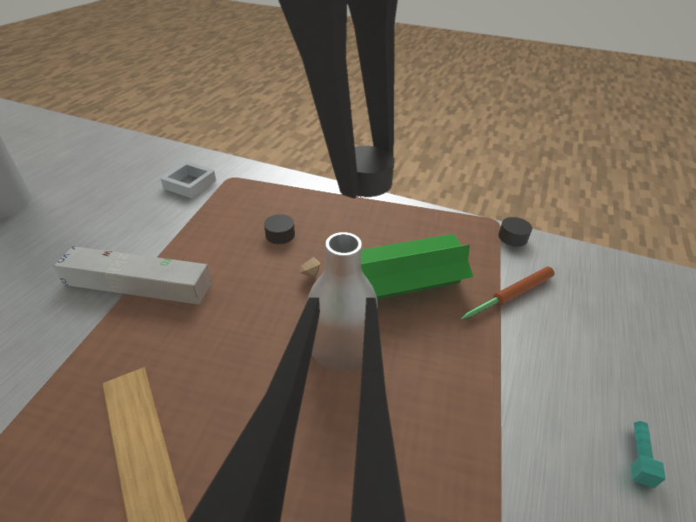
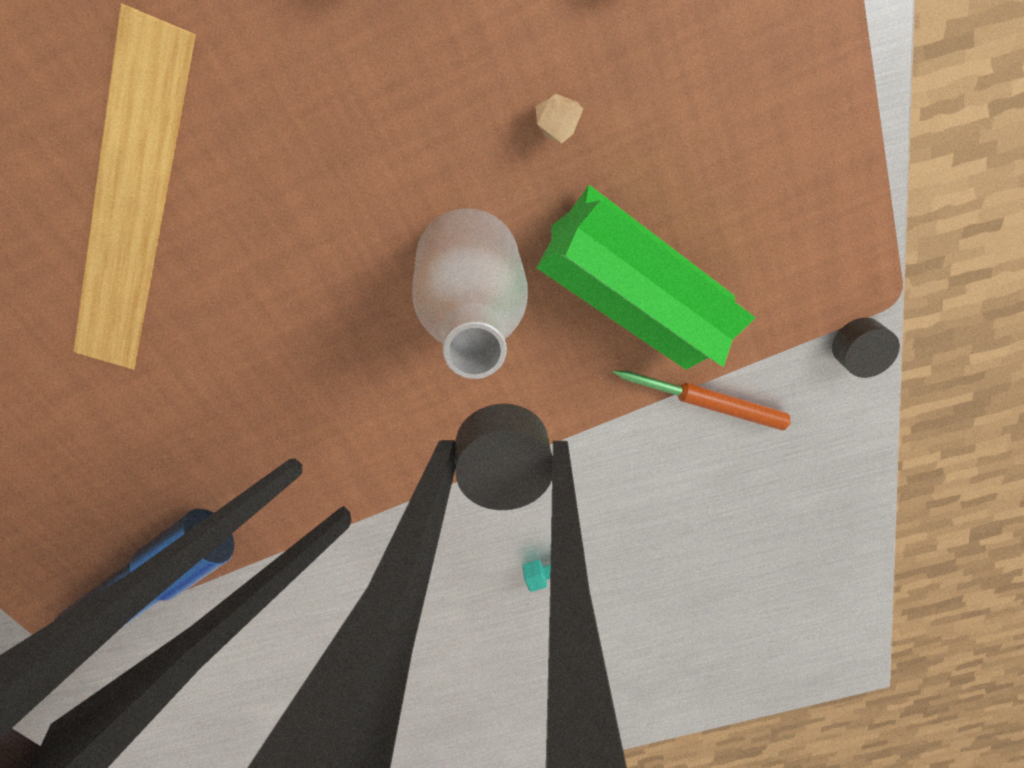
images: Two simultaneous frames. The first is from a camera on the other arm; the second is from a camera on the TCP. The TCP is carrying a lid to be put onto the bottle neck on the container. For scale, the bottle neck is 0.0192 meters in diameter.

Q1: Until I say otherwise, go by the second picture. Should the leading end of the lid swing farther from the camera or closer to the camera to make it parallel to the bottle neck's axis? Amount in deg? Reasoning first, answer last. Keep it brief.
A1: Leading end at (501, 442)
10 mm back along its center line: (504, 465)
If it were straight, that would be at (504, 465)
The difference has a component of 0.1 px farther from the camera
At about 3.26 px/mm, that's 0.1 / 3.26 = 0.0 mm
Its rear end leans asin(0.0 / 10) = 0° that way
Final answer: 0°

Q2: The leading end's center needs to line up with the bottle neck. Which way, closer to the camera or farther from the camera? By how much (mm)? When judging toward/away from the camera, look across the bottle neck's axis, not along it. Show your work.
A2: The second picture: leading end at (501, 442), bottle neck at (474, 351)
The first picture: leading end at (366, 183), bottle neck at (343, 243)
Let g be the gap along the axis, d the offset away from the second picture's camera, and s the offset to the right in the second picture
s ≈ 4.9 mm
In the second picture it looks 24.2 mm out along the axis: 0.45 g + 0.89 d - 0.02 s = 24.2
In the first picture it looks 28.3 mm out along the axis: 0.77 g - 0.35 d + 0.53 s = 28.3
Solving: g = 37.2 mm, d = 8.5 mm
Final answer: closer, 8.5 mm
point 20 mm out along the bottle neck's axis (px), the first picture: (344, 212)
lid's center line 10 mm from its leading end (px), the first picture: (367, 164)
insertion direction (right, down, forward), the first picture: [-0.02, 0.75, 0.66]
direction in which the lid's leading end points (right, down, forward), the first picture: [-0.02, 0.74, 0.67]
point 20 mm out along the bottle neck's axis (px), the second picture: (477, 384)
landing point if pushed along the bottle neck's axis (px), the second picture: (493, 374)
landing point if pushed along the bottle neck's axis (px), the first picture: (362, 244)
